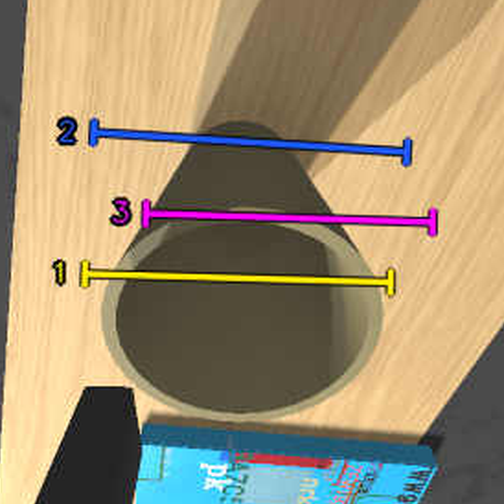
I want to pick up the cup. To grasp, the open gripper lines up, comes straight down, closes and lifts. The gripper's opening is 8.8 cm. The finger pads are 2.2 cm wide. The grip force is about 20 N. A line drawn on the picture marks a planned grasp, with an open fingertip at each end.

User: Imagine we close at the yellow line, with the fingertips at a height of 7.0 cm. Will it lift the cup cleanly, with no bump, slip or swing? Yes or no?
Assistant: Yes
